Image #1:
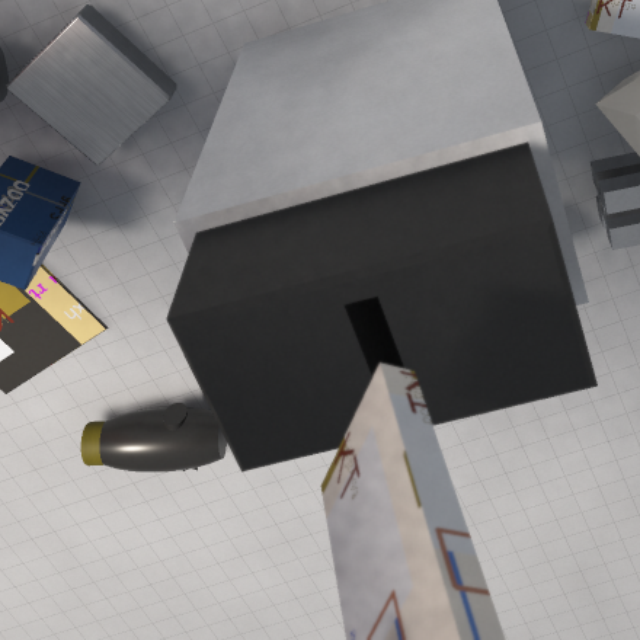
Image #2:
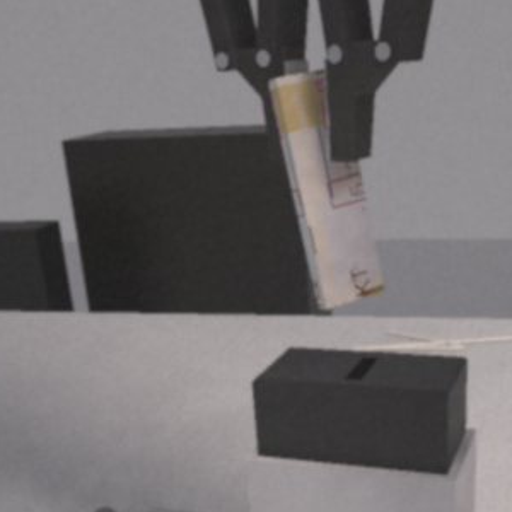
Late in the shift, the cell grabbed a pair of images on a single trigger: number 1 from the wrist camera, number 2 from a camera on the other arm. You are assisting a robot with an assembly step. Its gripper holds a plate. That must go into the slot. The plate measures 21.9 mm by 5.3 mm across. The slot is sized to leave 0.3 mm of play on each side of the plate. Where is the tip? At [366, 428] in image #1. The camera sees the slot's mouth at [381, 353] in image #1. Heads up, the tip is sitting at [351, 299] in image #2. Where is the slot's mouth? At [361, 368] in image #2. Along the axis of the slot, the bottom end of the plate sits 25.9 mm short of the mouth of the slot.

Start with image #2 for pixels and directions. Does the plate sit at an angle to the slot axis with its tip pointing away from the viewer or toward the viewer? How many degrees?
4 degrees toward
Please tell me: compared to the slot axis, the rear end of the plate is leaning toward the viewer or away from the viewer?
Away
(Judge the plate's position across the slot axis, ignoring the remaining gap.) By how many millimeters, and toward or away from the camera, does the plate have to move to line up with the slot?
7 mm away from the camera.
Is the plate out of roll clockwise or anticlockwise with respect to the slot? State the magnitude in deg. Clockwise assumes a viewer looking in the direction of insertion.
41 degrees clockwise
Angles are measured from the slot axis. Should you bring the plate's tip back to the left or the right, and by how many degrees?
The left, 10°
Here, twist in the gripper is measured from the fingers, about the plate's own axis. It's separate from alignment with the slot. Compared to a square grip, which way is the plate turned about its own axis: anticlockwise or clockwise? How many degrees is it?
27 degrees clockwise
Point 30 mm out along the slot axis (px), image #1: [380, 490]
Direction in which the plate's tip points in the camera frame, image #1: [-0.19, -0.38, 0.91]
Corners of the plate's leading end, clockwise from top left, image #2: [318, 309], [375, 289], [384, 290], [327, 310]
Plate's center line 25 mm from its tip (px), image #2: [335, 221]
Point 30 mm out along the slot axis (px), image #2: [359, 281]
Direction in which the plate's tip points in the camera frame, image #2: [0.22, 0.92, 0.31]
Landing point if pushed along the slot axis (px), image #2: [354, 376]
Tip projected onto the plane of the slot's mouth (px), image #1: [369, 316]
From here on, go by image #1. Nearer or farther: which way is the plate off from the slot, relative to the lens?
Nearer
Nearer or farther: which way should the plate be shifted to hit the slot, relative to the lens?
Farther
